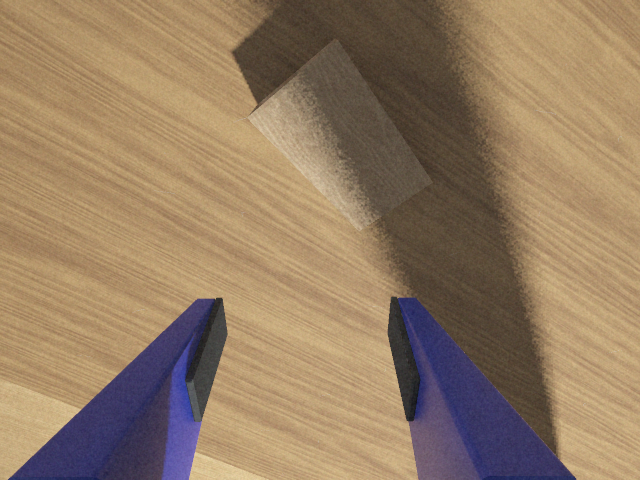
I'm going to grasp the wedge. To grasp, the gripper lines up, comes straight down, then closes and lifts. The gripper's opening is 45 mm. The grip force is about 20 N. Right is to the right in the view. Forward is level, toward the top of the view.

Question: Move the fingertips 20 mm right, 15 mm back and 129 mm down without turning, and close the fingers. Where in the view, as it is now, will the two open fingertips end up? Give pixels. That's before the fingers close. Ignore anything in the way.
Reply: [309, 194] and [387, 193]

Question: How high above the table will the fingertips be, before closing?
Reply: 17 mm

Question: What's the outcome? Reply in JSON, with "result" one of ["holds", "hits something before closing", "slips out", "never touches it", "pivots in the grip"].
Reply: {"result": "slips out"}
